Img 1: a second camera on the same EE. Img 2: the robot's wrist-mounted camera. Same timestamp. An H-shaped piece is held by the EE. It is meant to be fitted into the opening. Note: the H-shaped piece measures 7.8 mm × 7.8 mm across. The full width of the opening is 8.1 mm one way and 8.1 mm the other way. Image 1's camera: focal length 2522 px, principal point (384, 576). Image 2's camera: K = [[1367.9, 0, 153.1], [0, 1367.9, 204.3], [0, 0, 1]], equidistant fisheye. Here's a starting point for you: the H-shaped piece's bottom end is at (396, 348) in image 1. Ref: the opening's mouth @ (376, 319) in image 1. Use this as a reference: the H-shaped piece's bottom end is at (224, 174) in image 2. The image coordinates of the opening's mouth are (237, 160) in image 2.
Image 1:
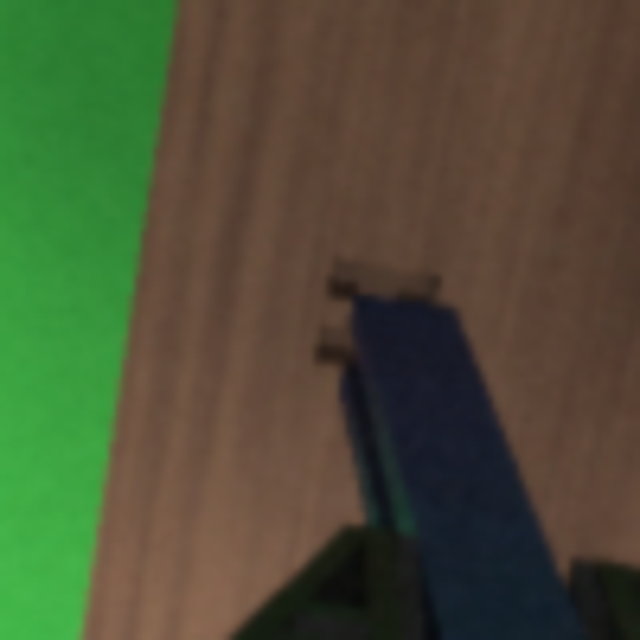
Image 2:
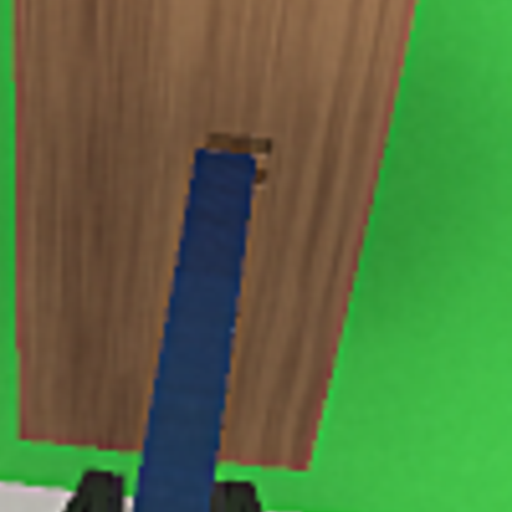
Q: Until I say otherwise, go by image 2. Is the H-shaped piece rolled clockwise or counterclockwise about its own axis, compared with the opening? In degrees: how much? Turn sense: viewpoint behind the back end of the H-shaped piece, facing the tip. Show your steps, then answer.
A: Across its tip, its midline runs from (194, 170) to (254, 177)
Matched to the opening, that would run from (194, 170) to (254, 178)
So it's rolled about 1° counterclockwise
Final answer: 1 degree counterclockwise

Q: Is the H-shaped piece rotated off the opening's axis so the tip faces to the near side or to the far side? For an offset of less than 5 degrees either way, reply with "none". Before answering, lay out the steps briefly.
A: Tip at (224, 174)
50 mm back along its center line: (174, 497)
If it were straight, that would be at (197, 489)
The difference has a component of 11.5 px to the far side
At about 5.56 px/mm, that's 11.5 / 5.56 = 2.1 mm
Its back end leans asin(2.1 / 50) = 2° that way, so its tip points to the near side
Final answer: none

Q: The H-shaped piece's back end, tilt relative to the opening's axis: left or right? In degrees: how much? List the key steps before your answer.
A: Tip at (224, 174)
50 mm back along its center line: (174, 497)
If it were straight, that would be at (197, 489)
The difference has a component of 23.2 px left
At about 9.58 px/mm, that's 23.2 / 9.58 = 2.4 mm
Its back end leans asin(2.4 / 50) = 3° that way, so its tip points right
Final answer: 3 degrees left

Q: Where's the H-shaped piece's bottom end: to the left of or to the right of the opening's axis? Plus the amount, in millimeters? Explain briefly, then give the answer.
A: Tip at (224, 174), opening at (237, 160)
Gap along the axis ≈ 3.9 mm
Pushed straight in, it lands at (226, 154)
Its miss has a component of 11.9 px left
Scale that way ≈ 7.59 px/mm
Offset = 11.9 / 7.59 = 1.6 mm
Final answer: 1.6 mm left

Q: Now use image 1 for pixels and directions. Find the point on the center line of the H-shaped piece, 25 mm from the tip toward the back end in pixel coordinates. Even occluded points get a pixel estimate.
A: (427, 453)

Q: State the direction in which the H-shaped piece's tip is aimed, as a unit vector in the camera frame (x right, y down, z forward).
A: [-0.08, -0.36, 0.93]

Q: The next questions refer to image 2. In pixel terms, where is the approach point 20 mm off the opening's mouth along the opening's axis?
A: (230, 267)

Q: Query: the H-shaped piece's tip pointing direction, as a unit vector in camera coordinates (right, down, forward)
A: [0.14, -0.69, 0.71]

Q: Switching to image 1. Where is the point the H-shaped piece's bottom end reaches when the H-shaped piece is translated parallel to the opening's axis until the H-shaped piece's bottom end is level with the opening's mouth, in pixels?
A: (395, 332)

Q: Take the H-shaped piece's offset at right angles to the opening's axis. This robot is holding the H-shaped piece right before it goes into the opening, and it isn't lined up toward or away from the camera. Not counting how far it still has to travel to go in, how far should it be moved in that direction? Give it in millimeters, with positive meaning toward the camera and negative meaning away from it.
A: +1.2 mm
